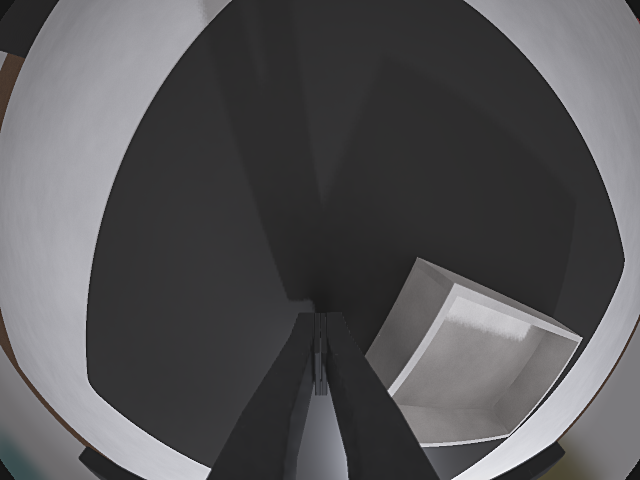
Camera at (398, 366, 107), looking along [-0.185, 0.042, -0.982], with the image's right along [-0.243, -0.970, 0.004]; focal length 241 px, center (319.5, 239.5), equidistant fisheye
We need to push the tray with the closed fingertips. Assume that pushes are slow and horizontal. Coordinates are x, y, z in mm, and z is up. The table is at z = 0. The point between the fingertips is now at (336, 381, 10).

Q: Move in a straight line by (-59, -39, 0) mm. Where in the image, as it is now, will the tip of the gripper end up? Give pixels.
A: (409, 393)

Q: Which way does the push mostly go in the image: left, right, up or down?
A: right

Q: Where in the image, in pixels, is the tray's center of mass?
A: (478, 370)

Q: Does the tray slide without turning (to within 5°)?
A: No.

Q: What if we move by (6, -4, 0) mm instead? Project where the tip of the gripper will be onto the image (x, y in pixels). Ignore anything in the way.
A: (325, 322)

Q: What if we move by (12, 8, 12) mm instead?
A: (293, 329)

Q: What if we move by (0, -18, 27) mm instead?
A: (368, 360)
